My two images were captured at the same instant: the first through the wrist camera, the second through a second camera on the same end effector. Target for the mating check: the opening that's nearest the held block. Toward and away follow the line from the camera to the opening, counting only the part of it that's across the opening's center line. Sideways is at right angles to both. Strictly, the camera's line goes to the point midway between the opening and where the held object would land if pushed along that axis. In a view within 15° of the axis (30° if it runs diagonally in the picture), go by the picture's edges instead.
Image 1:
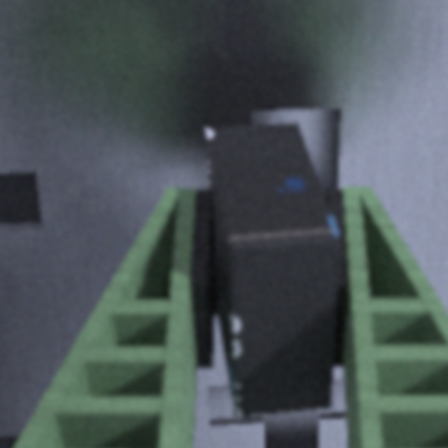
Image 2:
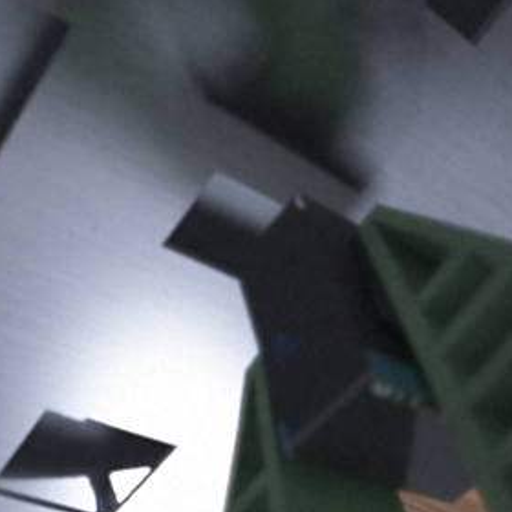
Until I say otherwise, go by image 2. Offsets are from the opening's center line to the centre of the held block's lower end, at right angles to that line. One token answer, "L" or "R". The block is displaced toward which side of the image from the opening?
R
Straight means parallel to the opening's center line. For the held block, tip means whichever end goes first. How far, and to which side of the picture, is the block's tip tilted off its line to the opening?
2.7° to the right
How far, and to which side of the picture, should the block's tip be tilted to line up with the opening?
2.7° to the left
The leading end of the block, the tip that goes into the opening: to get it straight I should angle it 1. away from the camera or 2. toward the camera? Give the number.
1
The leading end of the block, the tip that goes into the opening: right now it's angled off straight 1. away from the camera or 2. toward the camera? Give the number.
2
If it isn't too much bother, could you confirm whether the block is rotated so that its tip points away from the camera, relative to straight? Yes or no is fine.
No
